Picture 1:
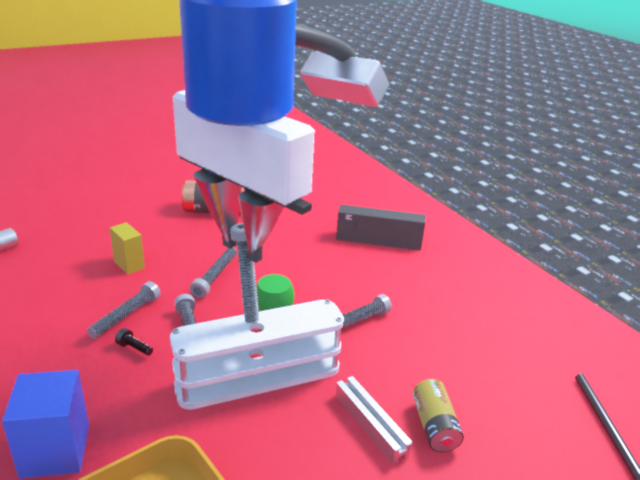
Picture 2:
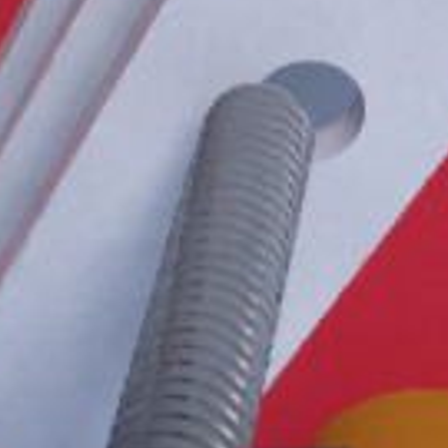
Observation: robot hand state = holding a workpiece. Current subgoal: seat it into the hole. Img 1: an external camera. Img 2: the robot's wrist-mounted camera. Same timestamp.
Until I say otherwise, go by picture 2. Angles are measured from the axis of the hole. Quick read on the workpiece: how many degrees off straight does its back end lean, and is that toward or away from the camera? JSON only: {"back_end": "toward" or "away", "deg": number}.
{"back_end": "toward", "deg": 6.1}
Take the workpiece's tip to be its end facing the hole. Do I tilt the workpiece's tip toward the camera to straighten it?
Yes.
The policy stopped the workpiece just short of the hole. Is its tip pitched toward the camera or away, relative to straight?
Its tip is pitched away from the camera.
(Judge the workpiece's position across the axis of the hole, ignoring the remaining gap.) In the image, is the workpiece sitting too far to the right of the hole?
No
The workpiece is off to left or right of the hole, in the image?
Left
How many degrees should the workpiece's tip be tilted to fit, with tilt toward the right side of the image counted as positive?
-10.6°
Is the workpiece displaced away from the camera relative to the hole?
No
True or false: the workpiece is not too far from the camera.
True
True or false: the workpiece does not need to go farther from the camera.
False
